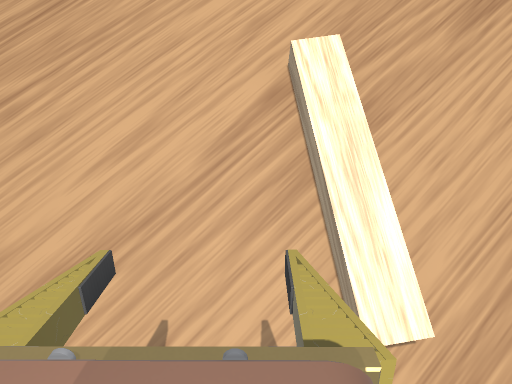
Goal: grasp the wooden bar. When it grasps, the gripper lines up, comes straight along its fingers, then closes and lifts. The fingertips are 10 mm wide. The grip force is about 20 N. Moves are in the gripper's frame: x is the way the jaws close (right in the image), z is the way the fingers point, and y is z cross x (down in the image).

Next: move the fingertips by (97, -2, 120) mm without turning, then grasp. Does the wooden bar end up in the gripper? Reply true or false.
false

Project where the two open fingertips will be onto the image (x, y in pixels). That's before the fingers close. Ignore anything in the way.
(322, 165) and (411, 164)
